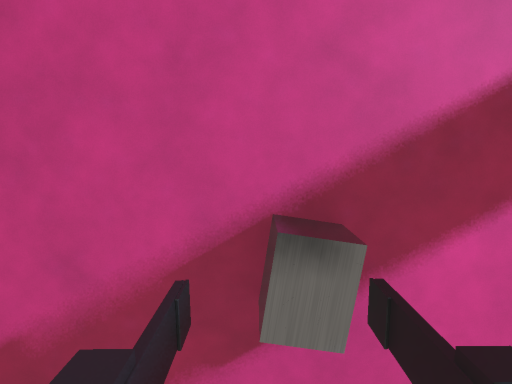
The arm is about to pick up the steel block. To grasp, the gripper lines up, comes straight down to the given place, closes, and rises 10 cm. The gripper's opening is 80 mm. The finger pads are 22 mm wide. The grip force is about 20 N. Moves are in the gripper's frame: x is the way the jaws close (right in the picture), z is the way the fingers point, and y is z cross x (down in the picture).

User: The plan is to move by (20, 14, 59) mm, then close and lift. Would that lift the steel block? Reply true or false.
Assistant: true

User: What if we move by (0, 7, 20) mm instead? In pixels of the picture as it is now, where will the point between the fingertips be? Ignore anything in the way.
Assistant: (276, 293)
